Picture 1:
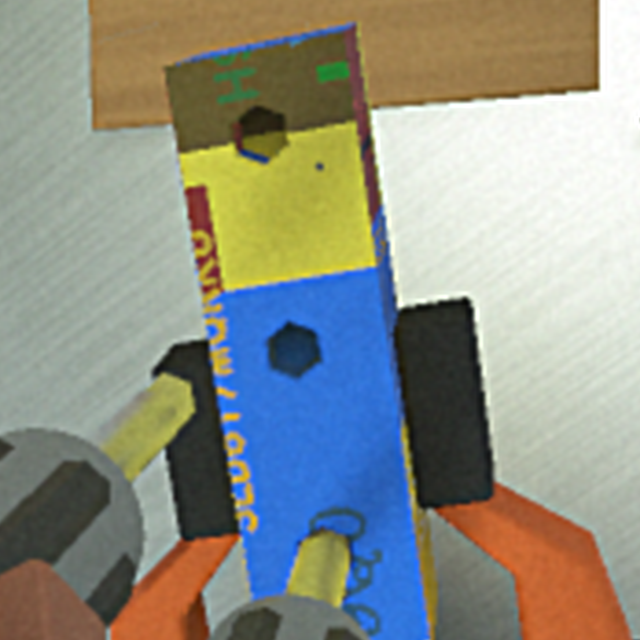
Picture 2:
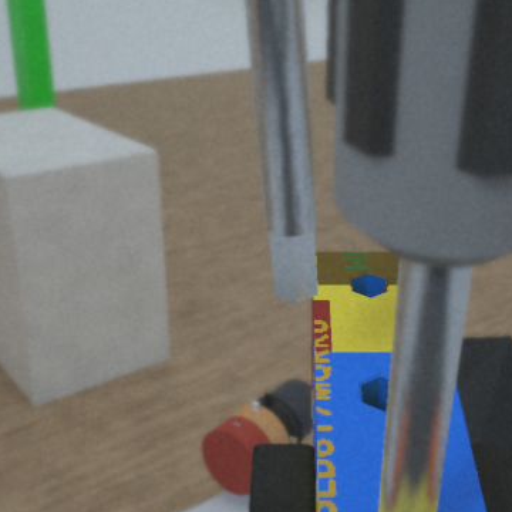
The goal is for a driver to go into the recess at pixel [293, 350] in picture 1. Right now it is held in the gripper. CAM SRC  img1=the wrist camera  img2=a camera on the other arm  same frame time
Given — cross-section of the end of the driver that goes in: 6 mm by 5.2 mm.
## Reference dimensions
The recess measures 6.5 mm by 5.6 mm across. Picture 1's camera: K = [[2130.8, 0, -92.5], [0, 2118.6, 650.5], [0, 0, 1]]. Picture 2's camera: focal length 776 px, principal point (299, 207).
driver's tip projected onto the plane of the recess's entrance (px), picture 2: (297, 393)

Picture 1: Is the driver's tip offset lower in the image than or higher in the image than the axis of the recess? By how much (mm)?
lower, 2.7 mm
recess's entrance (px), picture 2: (382, 391)
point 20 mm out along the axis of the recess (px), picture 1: (276, 384)
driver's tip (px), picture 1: (168, 400)

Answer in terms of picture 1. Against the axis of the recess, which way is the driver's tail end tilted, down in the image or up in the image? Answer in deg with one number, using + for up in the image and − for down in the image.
-1
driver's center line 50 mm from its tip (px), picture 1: (49, 522)
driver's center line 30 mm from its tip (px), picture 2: (278, 58)
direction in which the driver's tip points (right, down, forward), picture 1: [0.31, -0.31, 0.90]
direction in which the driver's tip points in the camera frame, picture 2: [0.06, 0.85, 0.53]
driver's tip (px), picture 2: (296, 290)
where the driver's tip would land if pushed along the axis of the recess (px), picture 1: (190, 369)
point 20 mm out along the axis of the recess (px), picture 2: (392, 272)
